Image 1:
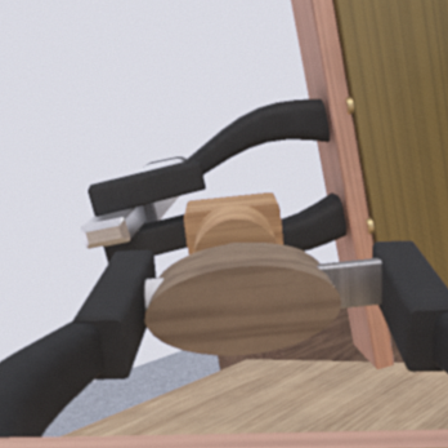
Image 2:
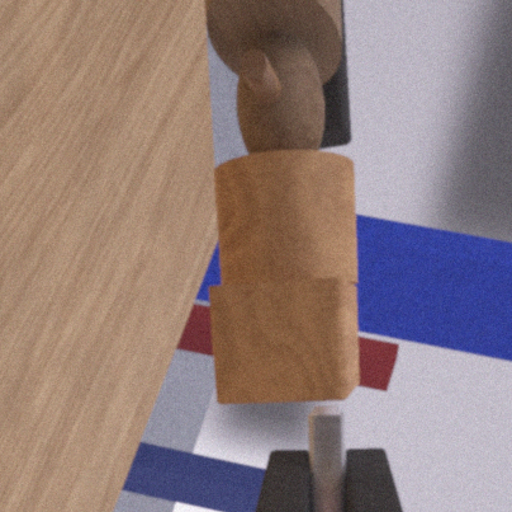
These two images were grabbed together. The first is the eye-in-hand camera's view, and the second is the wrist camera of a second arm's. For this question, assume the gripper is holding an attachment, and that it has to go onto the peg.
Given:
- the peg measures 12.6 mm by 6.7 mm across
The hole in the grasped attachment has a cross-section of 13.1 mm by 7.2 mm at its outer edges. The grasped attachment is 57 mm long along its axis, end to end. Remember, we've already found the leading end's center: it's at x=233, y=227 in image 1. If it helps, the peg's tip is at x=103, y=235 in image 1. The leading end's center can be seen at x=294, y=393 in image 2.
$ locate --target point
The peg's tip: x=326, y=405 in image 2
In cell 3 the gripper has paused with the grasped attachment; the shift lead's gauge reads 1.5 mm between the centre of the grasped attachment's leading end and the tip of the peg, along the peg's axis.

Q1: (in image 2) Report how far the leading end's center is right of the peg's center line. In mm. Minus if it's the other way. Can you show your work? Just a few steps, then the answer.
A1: Leading end at x=294, y=393, peg at x=326, y=405
Gap along the axis ≈ 1.5 mm
Pushed straight on, it lands at x=295, y=404
Its miss has a component of 30.4 px left
Scale that way ≈ 6.18 px/mm
Offset = 30.4 / 6.18 = 4.9 mm
=> -4.9
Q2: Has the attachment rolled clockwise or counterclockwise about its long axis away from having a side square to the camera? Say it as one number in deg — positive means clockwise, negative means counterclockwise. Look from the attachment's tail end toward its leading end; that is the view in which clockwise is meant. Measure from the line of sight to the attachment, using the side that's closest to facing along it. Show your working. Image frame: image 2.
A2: Across its leading end, its midline runs from x=237, y=395 to x=354, y=391
Square to the camera, that would run from x=235, y=396 to x=354, y=390
So it's rolled about 10° clockwise
=> 10
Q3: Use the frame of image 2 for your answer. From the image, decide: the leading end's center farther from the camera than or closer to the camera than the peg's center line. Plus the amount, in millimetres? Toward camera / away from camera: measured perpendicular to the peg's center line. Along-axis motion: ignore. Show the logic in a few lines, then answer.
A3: Image 2: leading end at x=294, y=393, peg at x=326, y=405
Image 1: leading end at x=233, y=227, peg at x=103, y=235
Let g be the gap along the axis, d the offset away from image 2's camera, and s the offset to the right in image 2
s ≈ -4.9 mm
In image 2 it looks 1.8 mm out along the axis: 1.0 g - 0.01 d = 1.8
In image 1 it looks -24.8 mm out along the axis: 0.38 g + 0.81 d - 0.44 s = -24.8
Solving: g = 1.5 mm, d = -34.0 mm
=> 34.0 mm closer
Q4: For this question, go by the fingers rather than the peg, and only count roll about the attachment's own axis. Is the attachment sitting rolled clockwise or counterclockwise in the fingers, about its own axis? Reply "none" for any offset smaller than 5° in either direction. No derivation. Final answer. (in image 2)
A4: none
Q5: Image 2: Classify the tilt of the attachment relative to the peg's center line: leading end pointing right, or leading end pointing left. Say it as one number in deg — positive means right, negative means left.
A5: 1
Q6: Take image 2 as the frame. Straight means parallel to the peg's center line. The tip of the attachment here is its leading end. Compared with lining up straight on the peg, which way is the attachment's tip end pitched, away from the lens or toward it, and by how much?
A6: Away from the lens, 7°
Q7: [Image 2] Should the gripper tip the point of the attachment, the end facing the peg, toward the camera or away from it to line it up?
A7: Toward the camera
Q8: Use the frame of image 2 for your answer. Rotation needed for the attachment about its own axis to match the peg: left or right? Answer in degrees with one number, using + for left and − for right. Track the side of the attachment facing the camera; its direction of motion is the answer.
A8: -7
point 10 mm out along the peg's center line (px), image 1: x=91, y=245
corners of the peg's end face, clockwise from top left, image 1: x=83, y=231, x=119, y=223, x=123, y=239, x=87, y=246
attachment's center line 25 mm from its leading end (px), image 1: x=236, y=255
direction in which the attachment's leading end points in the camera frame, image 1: [-0.01, -0.28, 0.96]
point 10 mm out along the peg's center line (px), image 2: x=325, y=352
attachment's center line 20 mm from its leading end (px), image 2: x=287, y=239
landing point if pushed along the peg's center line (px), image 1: x=233, y=225
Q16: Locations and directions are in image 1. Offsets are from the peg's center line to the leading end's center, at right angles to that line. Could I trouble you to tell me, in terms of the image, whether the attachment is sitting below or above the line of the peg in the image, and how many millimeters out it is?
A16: Above, 3.4 mm
